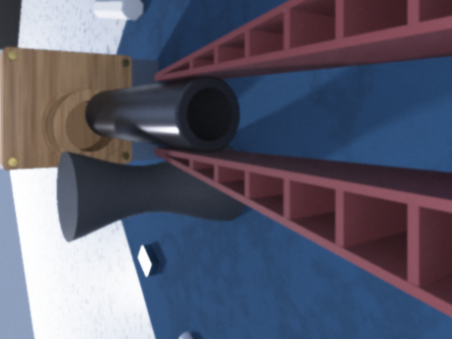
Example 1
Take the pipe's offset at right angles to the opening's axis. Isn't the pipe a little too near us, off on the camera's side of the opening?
No

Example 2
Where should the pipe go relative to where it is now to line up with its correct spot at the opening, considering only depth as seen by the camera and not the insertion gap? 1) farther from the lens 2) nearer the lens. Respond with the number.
2

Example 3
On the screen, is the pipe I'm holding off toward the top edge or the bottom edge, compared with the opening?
top

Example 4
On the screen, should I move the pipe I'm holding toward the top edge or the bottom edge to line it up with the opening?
bottom
